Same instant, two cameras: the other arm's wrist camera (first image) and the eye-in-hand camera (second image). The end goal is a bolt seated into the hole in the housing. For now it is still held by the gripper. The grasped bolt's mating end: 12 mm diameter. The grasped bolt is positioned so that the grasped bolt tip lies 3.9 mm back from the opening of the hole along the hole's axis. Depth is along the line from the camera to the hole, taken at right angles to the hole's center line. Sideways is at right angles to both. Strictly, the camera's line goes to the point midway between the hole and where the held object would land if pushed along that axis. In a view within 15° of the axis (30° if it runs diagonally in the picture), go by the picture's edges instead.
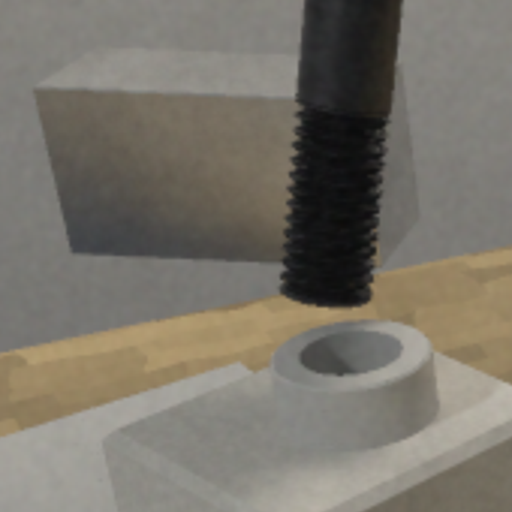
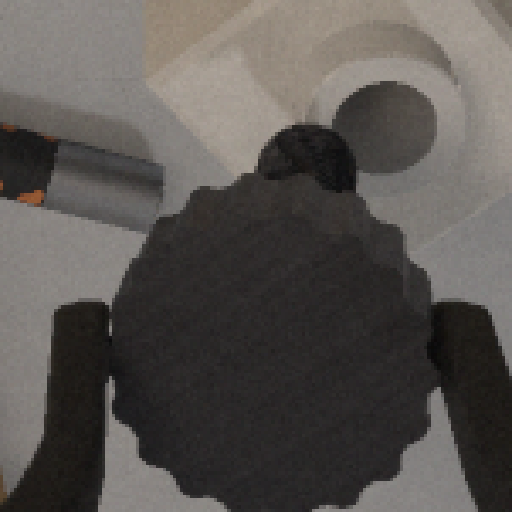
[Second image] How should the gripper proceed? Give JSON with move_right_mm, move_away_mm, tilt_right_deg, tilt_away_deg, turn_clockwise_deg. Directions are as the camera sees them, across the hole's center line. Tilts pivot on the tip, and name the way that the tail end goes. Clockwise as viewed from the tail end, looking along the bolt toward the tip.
{"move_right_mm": 9.9, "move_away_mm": -0.7, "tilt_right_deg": 6, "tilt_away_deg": 14, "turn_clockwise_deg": 0}
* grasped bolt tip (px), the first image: (325, 296)
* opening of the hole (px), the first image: (351, 352)
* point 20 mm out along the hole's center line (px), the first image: (329, 207)
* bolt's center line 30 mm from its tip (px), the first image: (347, 69)
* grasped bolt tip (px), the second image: (307, 169)
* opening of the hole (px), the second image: (384, 128)
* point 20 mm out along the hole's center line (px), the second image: (410, 220)
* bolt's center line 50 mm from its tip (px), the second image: (270, 353)
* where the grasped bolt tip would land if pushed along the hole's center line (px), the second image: (304, 152)
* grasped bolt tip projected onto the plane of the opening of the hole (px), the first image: (329, 322)
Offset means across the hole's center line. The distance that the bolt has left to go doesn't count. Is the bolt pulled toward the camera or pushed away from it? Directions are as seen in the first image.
pushed
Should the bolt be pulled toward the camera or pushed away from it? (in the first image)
pulled
